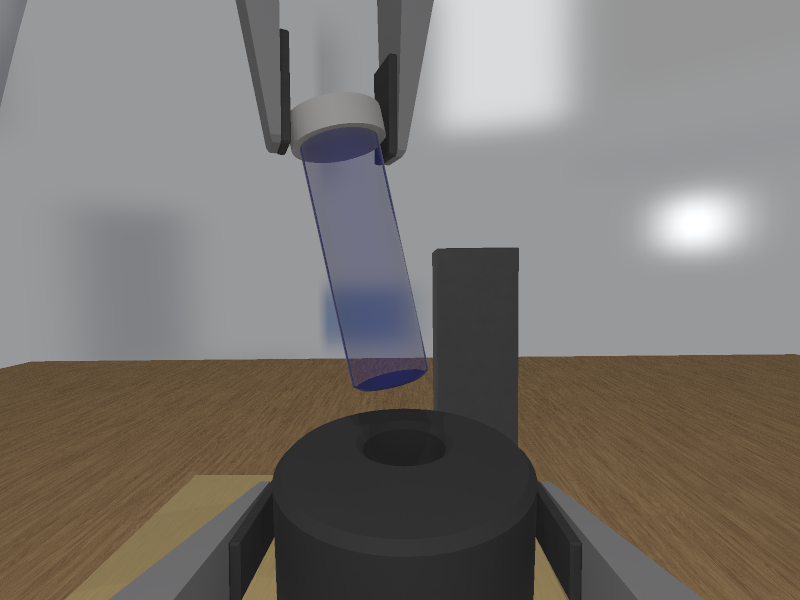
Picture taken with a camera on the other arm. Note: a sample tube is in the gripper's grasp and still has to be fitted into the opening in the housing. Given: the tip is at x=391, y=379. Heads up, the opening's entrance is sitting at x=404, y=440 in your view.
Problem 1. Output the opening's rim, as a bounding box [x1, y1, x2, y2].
[362, 423, 445, 461]
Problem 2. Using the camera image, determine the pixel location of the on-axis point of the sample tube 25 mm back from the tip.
x=372, y=292
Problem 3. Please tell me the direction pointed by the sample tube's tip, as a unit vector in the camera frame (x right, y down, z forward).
[0.21, 0.98, 0.02]
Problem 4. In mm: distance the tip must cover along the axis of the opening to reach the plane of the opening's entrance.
18.6 mm
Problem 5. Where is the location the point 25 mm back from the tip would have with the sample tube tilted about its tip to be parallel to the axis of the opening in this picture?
x=390, y=290
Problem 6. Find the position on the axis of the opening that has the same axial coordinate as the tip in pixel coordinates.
x=404, y=377
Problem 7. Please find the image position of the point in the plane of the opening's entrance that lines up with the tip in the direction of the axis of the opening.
x=391, y=443
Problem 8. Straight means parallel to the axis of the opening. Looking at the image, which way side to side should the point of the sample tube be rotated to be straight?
Left
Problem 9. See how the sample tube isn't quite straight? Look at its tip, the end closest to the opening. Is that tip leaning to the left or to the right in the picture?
Right
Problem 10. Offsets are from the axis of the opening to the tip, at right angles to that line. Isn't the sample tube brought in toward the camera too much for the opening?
Yes
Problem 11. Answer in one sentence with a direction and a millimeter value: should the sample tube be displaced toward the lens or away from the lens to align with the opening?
It should be displaced 1.4 mm away from the lens.
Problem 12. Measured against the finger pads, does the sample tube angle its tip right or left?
Right
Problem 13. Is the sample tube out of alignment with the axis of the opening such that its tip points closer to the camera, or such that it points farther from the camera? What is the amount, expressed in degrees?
5° closer
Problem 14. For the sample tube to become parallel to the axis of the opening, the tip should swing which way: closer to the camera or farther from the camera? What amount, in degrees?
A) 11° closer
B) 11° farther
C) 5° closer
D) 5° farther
D
